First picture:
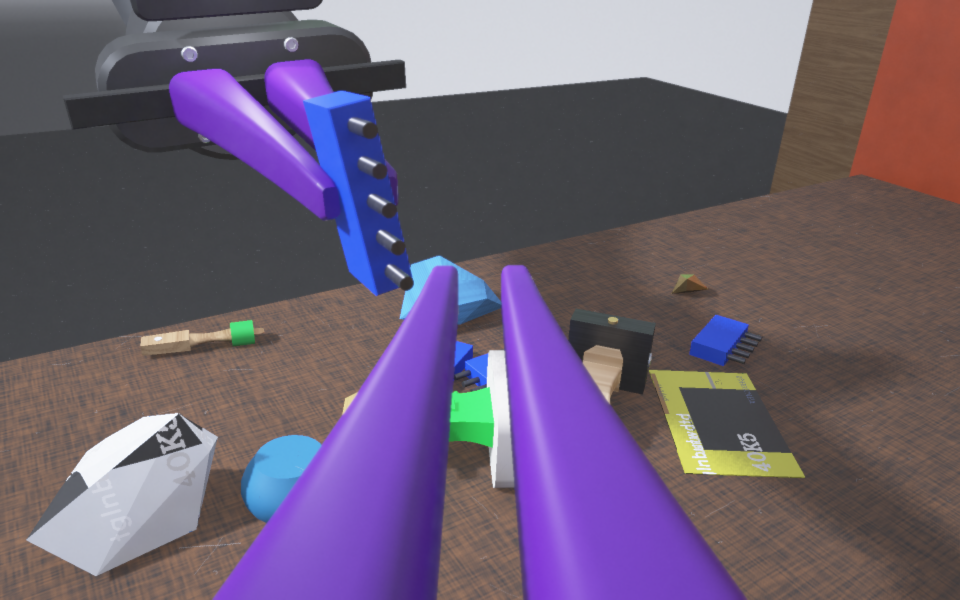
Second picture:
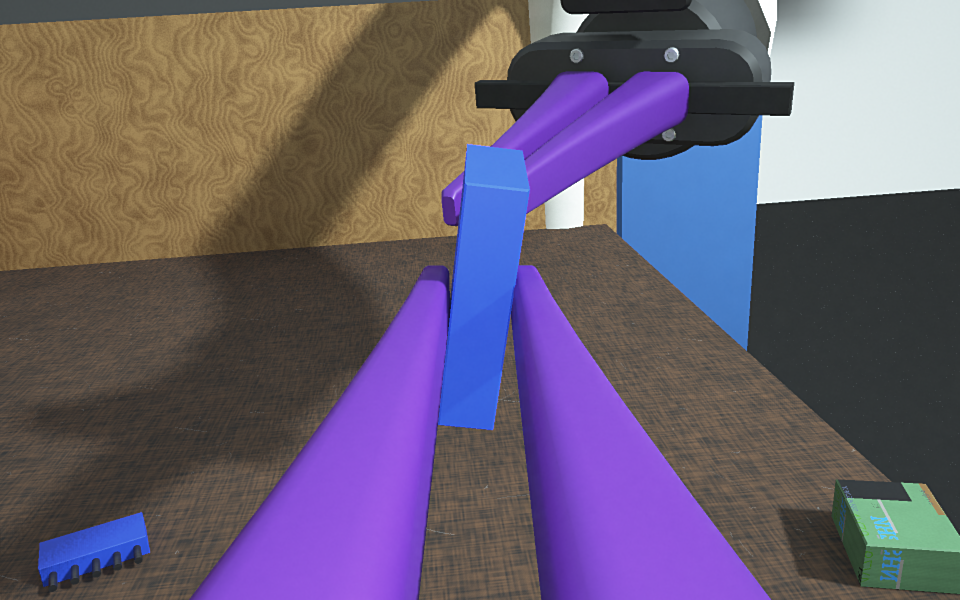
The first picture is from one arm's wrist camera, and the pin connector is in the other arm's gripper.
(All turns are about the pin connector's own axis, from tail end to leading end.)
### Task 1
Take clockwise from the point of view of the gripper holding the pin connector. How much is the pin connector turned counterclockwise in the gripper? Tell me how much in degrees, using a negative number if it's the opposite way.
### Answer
-7
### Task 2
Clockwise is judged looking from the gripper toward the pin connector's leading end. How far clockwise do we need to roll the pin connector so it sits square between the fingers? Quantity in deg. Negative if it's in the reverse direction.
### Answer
-7
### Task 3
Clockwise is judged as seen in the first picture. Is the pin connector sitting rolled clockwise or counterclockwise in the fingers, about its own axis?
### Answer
Counterclockwise
